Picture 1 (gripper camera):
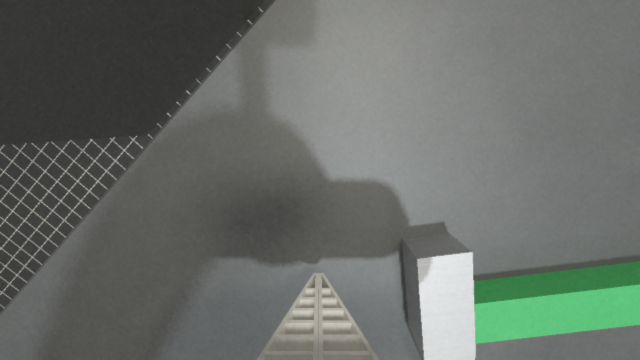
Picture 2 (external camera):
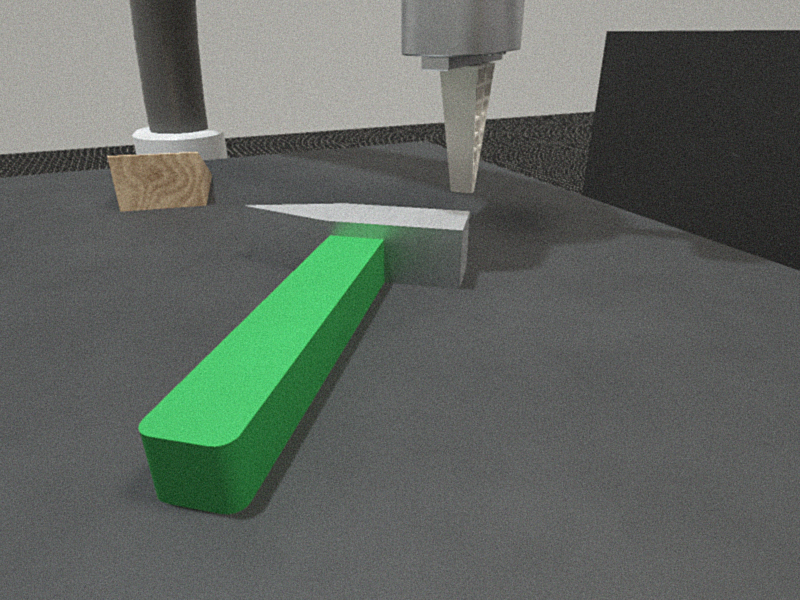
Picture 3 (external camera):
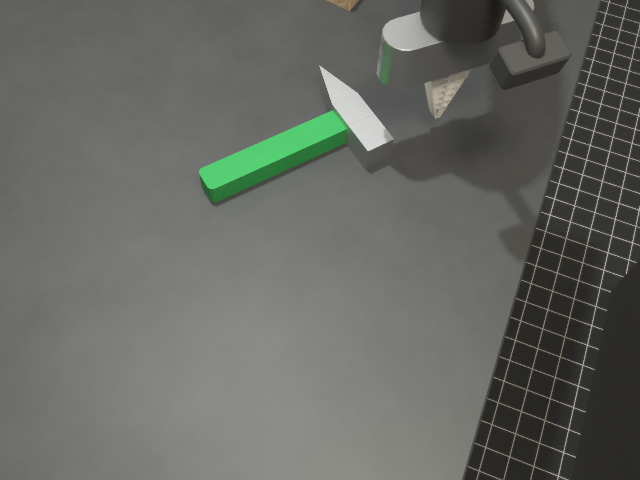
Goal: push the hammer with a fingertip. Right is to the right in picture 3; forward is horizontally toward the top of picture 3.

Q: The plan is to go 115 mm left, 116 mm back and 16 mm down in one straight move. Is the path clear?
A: No
